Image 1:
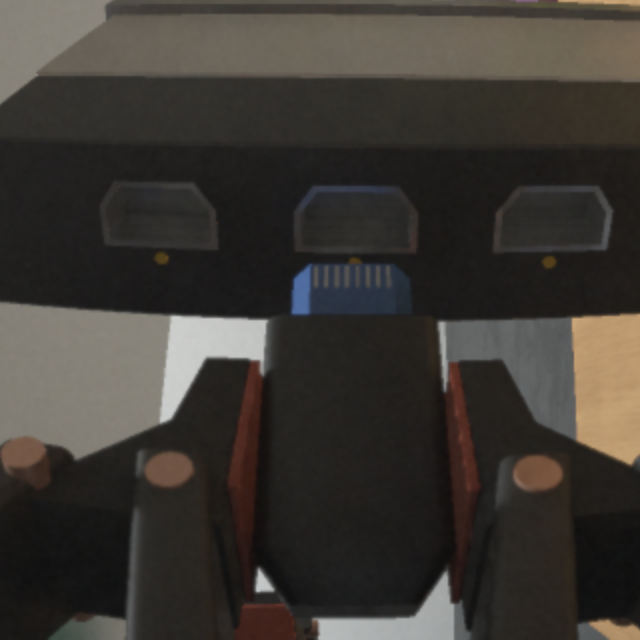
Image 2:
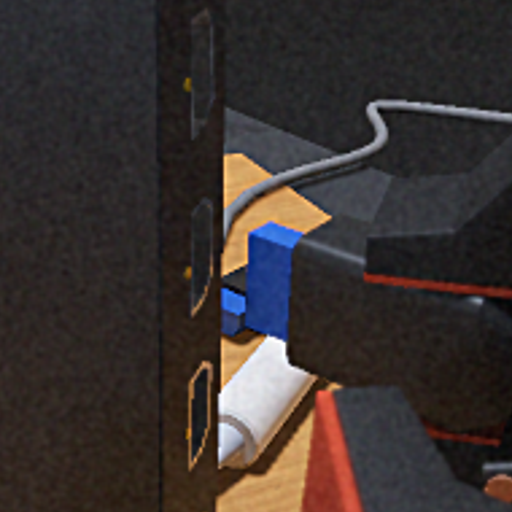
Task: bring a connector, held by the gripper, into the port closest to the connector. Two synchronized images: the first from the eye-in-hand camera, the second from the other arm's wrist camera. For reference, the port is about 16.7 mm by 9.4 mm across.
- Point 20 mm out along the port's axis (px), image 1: (355, 293)
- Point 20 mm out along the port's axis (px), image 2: (324, 268)
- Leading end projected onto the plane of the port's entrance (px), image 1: (352, 242)
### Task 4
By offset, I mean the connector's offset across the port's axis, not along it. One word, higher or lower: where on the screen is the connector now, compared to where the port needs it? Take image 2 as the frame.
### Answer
lower
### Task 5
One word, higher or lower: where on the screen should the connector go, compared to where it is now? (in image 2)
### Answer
higher
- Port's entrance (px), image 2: (202, 252)
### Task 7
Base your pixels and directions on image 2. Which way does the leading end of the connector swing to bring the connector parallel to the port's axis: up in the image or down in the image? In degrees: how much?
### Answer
Down, 11°
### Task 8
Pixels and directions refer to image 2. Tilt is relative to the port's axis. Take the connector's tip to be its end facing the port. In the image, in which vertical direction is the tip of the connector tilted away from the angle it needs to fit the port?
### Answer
Up
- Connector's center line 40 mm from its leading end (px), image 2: (493, 353)
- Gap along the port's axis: 11.2 mm
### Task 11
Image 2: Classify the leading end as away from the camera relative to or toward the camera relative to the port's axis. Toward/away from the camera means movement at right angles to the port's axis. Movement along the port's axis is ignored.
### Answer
Toward
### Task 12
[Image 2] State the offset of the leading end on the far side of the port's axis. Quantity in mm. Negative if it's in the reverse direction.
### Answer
-3.6
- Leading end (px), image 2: (263, 269)
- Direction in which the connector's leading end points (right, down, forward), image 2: [-0.72, -0.16, 0.68]
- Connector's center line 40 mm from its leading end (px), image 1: (354, 564)
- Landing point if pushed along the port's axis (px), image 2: (194, 260)
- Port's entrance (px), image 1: (355, 220)
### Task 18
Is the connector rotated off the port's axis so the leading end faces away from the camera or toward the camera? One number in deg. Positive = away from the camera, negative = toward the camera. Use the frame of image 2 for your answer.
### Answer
+20
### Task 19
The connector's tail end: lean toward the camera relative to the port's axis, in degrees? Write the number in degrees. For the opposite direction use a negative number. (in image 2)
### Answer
+20
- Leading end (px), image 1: (352, 281)
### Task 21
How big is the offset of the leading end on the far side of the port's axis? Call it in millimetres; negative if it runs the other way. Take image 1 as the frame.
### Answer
+3.9
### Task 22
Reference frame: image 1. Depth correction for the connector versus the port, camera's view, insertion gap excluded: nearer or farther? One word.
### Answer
nearer
